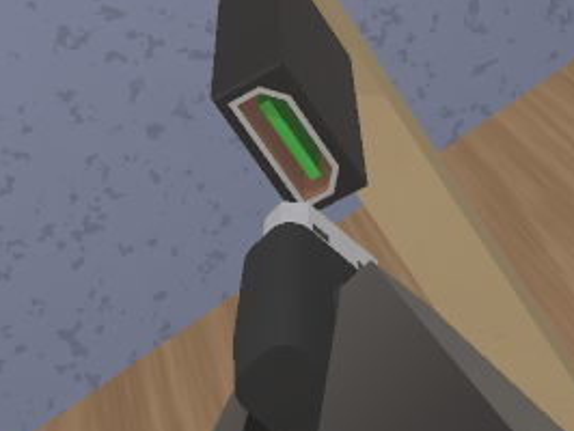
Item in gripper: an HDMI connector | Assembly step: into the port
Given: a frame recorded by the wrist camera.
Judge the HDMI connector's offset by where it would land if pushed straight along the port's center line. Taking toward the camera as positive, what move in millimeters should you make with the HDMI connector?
7 mm
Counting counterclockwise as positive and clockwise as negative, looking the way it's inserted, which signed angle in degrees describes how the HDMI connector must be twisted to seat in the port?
-17°
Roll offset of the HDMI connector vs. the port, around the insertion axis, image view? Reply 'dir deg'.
ccw 17
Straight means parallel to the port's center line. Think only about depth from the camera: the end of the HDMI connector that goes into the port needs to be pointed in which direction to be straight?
Toward the camera
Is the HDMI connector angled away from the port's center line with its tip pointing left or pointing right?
right
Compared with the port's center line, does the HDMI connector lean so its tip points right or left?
right
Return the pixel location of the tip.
[328, 244]
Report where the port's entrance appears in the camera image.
[290, 144]
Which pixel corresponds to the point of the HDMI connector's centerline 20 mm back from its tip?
[327, 360]
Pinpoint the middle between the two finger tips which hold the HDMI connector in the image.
[328, 340]
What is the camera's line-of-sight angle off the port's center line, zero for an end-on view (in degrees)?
31°
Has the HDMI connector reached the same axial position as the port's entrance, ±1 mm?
no
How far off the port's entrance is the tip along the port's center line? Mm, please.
9 mm
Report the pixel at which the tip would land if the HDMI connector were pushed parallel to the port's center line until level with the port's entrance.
[325, 197]
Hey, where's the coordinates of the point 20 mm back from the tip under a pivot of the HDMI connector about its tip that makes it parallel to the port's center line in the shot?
[339, 377]
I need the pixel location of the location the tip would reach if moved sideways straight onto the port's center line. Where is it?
[291, 188]
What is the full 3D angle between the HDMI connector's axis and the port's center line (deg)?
6°
